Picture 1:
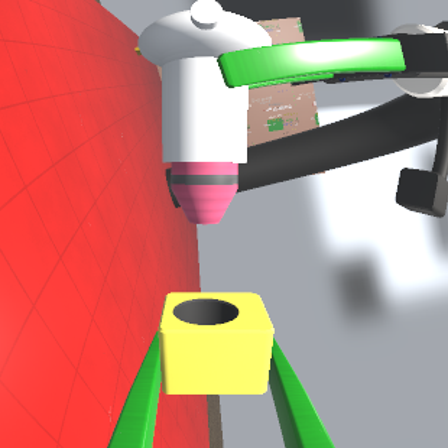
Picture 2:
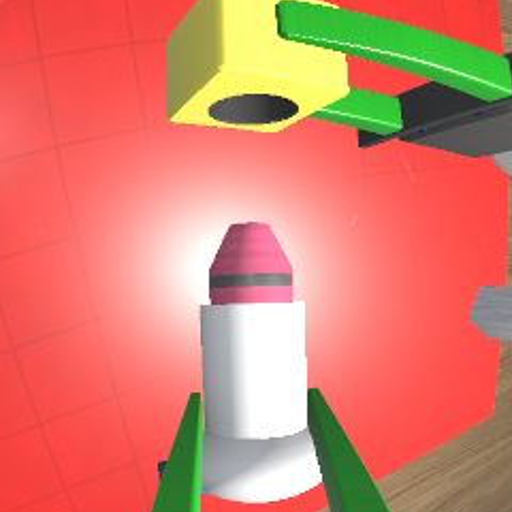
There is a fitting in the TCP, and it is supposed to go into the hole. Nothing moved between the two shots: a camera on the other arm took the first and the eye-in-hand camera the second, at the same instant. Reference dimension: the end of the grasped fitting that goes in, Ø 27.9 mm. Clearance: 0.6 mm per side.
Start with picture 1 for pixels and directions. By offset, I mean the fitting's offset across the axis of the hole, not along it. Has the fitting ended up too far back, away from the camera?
Yes
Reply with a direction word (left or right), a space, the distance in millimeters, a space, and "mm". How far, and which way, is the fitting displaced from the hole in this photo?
left 1.2 mm
